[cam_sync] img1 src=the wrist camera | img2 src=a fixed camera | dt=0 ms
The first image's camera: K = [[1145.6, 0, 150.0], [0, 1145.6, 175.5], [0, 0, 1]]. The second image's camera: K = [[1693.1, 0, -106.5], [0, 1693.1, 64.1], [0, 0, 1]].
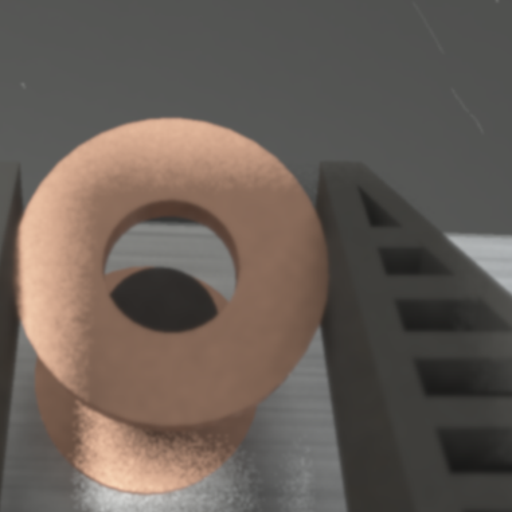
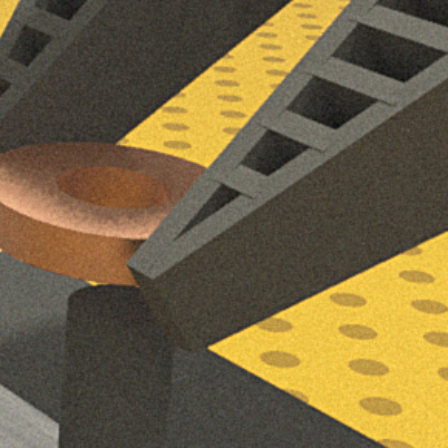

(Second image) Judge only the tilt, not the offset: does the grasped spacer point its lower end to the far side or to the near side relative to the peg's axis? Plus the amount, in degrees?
1° to the far side
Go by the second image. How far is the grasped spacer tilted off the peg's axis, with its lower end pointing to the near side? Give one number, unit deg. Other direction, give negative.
-1
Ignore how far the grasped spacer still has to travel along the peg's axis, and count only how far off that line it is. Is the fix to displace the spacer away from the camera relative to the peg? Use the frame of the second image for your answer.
Yes
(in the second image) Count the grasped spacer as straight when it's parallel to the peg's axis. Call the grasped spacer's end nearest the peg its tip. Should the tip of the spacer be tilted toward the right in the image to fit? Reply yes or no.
yes
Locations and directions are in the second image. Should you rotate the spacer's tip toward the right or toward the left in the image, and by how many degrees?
Toward the right, 2°
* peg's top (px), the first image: (160, 324)
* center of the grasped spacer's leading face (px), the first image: (169, 279)
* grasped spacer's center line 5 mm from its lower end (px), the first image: (170, 268)
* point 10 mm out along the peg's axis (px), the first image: (165, 306)
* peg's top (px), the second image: (122, 305)
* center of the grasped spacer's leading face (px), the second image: (108, 231)
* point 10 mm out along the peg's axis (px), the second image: (127, 235)
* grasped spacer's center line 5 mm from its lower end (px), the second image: (112, 196)
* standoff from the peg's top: 10.9 mm
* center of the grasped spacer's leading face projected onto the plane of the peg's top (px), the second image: (102, 308)
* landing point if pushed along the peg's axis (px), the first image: (164, 300)
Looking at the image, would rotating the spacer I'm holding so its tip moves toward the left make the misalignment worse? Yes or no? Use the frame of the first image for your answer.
No
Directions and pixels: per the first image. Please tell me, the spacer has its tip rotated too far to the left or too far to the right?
Too far to the right.
